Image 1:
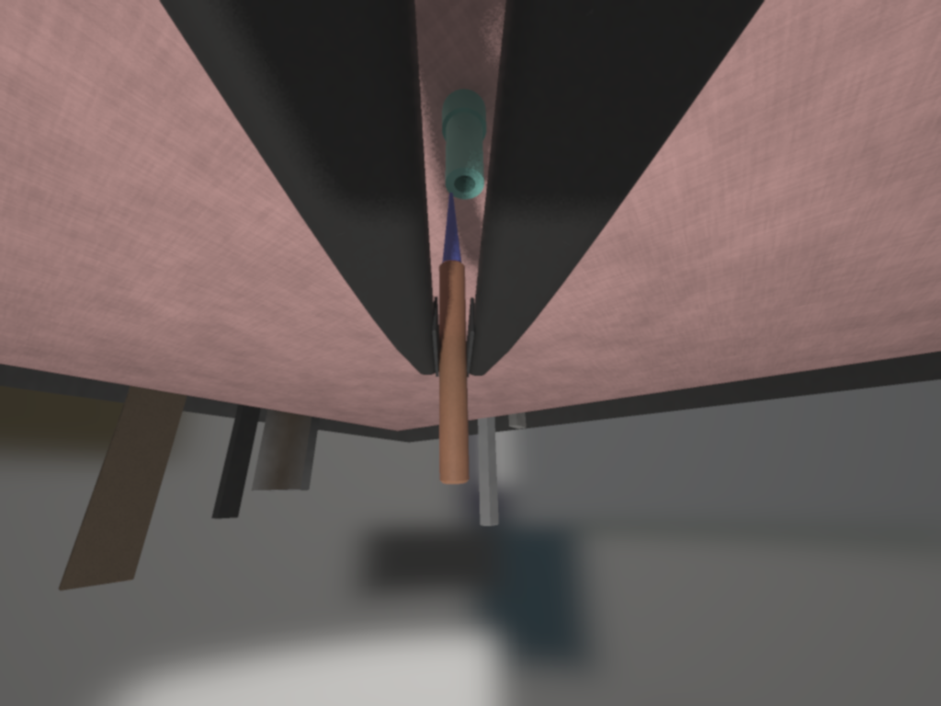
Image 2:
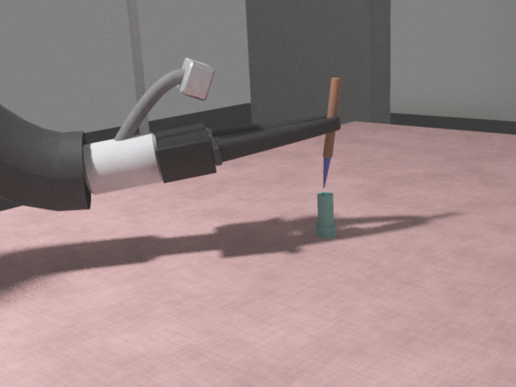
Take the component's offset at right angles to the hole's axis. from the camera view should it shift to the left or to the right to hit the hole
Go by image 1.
to the right

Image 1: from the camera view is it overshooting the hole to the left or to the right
to the left

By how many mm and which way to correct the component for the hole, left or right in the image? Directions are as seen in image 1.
5.7 mm right

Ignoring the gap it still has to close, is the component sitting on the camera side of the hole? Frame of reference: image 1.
Yes

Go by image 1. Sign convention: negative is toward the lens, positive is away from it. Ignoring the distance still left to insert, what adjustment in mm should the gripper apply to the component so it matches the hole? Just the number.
2.8

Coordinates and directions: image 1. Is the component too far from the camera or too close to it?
Too close to the camera, by 2.8 mm.

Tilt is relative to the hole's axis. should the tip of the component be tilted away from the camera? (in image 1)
yes
